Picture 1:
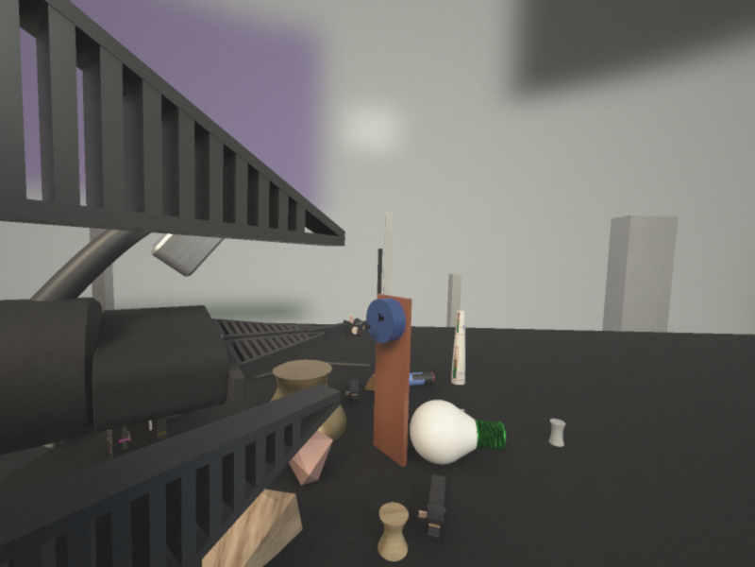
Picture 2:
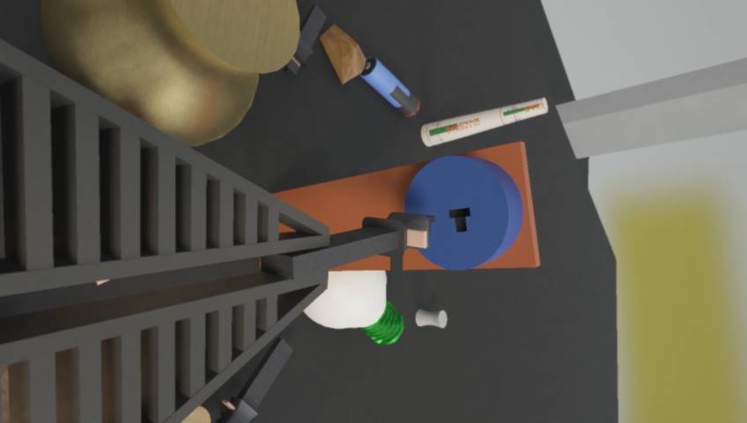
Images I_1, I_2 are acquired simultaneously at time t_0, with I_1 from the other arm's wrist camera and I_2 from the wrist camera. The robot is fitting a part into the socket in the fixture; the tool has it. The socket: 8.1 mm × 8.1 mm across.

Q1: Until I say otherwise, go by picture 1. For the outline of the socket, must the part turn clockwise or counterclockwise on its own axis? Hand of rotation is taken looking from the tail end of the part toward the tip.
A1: Counterclockwise
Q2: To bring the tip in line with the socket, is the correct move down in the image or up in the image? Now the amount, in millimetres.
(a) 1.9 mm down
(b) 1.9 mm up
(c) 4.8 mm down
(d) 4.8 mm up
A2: d
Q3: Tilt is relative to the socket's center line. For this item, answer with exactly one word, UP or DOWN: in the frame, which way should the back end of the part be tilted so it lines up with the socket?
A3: UP
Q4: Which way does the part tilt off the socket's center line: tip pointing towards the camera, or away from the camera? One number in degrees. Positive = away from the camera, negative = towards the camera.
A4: 2
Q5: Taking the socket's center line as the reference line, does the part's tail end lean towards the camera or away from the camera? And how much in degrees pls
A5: 2 deg towards
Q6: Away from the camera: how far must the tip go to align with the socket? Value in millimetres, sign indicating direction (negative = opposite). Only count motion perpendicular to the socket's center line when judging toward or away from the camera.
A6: -1.1
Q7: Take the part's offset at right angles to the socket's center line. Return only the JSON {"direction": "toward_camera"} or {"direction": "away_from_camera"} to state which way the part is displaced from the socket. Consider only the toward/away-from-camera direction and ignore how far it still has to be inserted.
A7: {"direction": "away_from_camera"}
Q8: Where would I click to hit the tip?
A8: (368, 325)
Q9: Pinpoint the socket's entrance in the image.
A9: (381, 318)
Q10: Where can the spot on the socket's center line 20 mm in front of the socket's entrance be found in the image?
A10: (363, 320)
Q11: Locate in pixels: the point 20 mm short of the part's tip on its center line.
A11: (350, 328)
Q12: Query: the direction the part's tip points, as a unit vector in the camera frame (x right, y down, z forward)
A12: [0.75, -0.05, 0.66]
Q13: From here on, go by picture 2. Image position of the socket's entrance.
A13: (460, 220)
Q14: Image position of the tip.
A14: (426, 225)
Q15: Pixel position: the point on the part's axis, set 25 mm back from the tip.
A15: (379, 237)
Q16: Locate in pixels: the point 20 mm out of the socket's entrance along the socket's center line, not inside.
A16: (431, 225)
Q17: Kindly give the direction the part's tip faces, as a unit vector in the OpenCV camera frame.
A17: [0.63, -0.11, 0.77]
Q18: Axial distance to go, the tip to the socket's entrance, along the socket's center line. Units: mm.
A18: 14.7 mm
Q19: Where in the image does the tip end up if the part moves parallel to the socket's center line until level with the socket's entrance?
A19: (447, 221)
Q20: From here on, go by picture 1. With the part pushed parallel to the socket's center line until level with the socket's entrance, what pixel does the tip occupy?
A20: (381, 323)
